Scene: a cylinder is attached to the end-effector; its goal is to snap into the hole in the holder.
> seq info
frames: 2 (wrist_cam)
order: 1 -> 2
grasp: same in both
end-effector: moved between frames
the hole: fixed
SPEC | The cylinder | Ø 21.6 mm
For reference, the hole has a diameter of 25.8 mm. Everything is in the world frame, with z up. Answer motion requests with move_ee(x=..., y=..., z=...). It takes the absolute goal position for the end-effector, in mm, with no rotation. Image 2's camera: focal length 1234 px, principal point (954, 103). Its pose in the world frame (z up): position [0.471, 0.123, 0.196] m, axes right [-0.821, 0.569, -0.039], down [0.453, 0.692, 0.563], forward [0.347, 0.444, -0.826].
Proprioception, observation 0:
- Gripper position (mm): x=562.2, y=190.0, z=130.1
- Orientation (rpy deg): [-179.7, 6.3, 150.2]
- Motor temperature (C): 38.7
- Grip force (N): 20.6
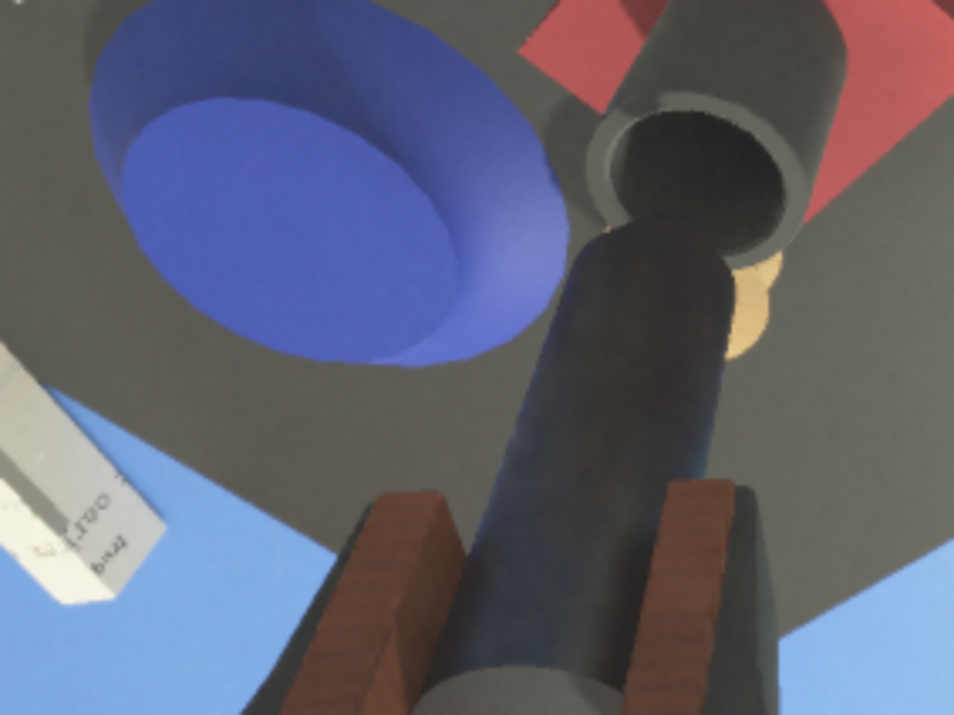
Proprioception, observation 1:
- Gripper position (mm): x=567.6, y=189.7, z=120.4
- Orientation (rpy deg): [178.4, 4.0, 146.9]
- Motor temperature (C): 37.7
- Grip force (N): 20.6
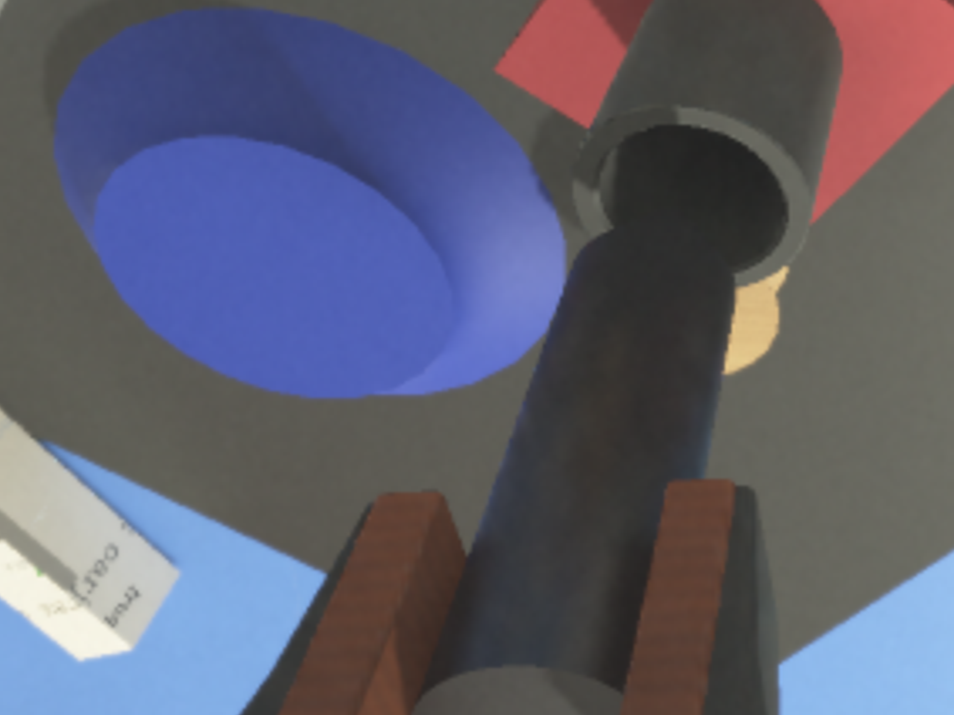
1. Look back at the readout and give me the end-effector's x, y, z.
x=567.6, y=189.7, z=120.4
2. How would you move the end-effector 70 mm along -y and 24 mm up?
move_ee(x=567.6, y=119.7, z=144.4)
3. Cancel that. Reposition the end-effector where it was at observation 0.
move_ee(x=562.2, y=190.0, z=130.1)
